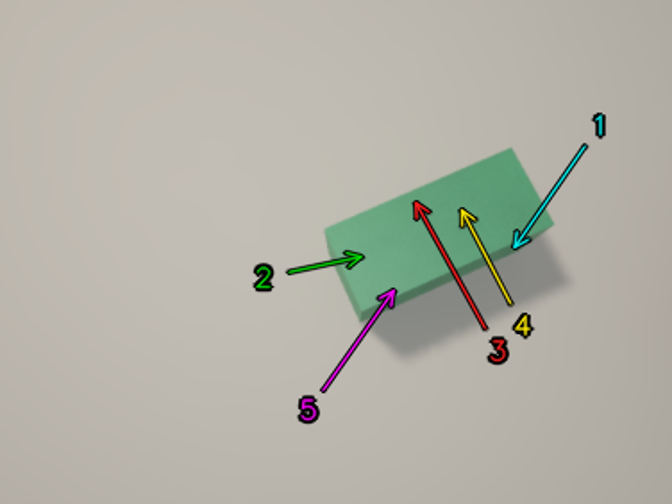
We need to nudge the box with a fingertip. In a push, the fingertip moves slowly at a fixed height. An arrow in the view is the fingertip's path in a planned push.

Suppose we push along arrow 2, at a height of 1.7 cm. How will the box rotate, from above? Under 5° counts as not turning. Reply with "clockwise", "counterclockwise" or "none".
none
